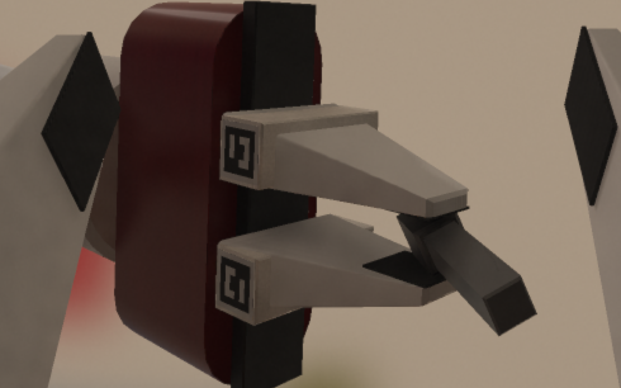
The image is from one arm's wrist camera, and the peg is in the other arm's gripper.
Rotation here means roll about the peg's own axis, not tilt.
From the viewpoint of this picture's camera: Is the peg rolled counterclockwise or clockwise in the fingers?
counterclockwise
